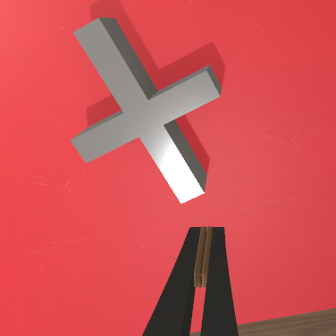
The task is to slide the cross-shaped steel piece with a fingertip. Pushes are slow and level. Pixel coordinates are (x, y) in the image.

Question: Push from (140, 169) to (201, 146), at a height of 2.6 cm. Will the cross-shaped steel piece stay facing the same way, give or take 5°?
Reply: No
